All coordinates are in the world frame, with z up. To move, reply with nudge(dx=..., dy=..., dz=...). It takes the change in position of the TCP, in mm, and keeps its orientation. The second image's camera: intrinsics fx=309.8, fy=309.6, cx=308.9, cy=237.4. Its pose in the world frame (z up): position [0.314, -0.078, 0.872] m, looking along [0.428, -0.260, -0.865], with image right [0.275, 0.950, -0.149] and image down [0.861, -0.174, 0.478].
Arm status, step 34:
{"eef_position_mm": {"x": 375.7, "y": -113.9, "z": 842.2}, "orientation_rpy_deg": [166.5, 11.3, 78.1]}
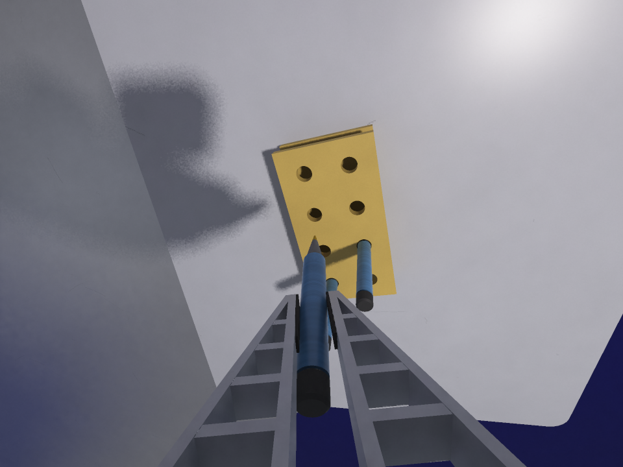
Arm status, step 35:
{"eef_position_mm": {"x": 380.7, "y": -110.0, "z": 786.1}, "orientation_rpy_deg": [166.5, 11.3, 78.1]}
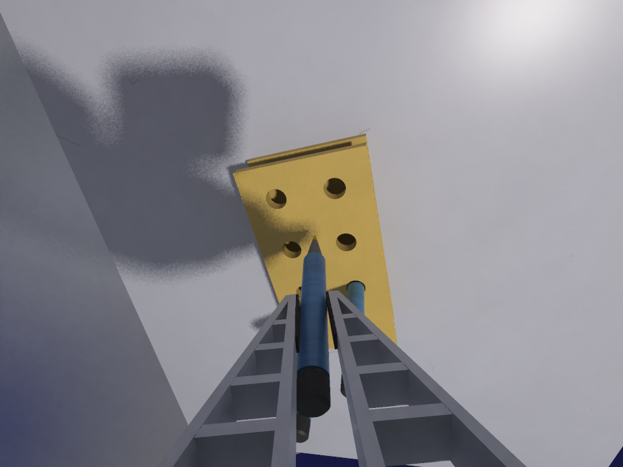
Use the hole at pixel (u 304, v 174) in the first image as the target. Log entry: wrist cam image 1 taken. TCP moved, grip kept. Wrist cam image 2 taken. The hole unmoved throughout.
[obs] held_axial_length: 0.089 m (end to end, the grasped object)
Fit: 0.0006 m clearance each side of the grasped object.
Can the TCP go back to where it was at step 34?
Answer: nudge(dx=-5.0, dy=-3.9, dz=56.1)
